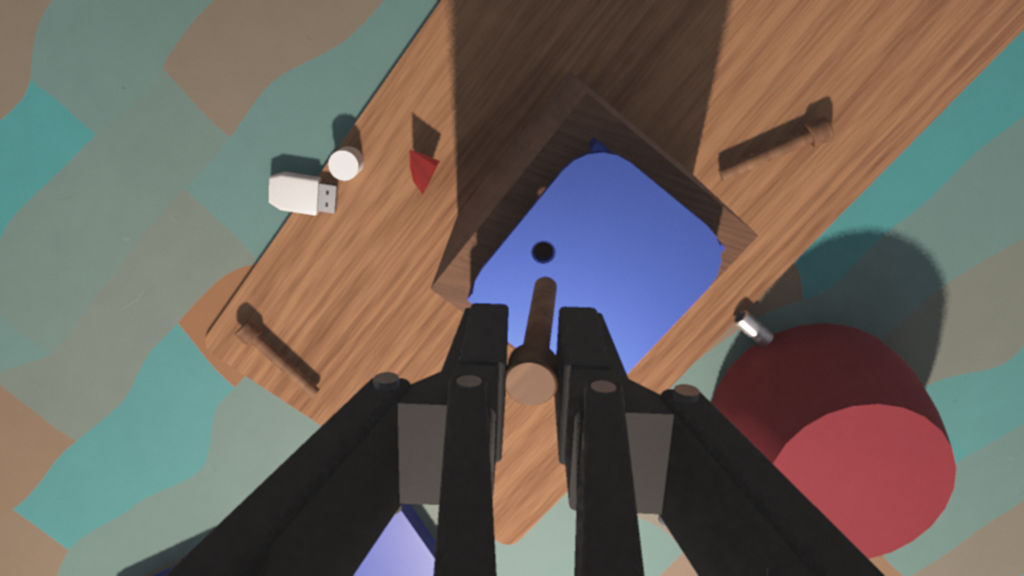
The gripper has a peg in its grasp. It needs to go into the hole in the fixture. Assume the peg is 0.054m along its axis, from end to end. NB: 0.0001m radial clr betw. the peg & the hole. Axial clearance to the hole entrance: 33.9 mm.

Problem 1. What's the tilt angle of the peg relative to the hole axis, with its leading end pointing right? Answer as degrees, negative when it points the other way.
+5
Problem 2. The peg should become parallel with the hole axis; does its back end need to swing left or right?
Right
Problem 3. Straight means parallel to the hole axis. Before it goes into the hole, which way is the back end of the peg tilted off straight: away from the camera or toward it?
The back end is tilted 3° away from the camera.
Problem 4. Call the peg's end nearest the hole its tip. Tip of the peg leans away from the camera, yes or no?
No
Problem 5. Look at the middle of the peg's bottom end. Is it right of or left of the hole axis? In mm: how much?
0.0 mm
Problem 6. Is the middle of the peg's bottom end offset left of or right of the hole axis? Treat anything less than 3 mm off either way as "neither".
neither
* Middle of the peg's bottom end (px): x=545, y=287
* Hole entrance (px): x=543, y=252
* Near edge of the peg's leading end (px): x=544, y=276
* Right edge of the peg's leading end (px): x=557, y=286
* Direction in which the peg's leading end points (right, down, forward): [0.11, -0.41, 0.91]
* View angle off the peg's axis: 24°
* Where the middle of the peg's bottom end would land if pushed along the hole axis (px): x=543, y=252
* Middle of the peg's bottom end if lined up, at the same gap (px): x=545, y=287
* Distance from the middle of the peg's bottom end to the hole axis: 0.0 mm
